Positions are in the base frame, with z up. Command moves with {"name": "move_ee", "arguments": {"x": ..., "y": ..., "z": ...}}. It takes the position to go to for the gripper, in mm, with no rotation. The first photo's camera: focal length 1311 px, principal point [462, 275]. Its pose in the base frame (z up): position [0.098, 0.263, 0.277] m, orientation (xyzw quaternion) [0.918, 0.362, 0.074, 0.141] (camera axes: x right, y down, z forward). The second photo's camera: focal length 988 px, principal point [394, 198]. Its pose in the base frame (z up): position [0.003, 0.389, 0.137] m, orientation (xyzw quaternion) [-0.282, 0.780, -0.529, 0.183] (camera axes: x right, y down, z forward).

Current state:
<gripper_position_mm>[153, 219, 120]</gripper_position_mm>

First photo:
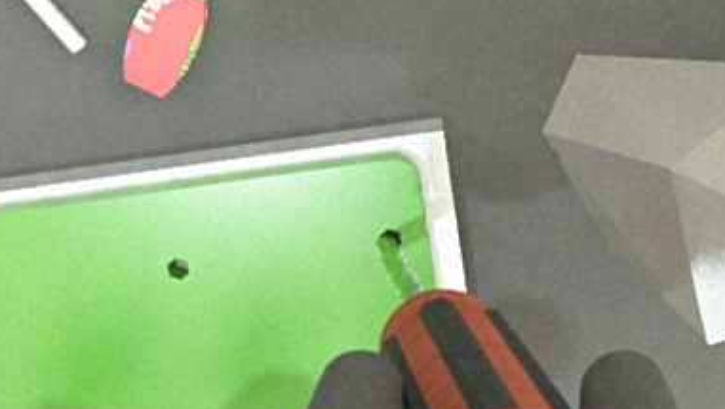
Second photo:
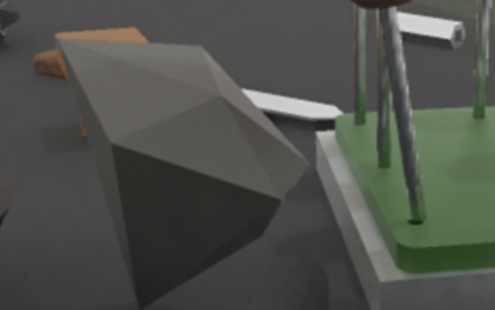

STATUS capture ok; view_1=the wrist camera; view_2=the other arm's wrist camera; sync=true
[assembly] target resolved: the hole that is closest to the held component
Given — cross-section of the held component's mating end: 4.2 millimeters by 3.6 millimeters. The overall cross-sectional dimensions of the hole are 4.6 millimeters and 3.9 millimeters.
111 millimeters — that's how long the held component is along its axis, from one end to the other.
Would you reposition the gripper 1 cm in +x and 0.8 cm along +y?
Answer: {"name": "move_ee", "arguments": {"x": 163, "y": 227, "z": 120}}

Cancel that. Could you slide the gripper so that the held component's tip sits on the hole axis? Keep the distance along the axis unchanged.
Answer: {"name": "move_ee", "arguments": {"x": 153, "y": 220, "z": 120}}
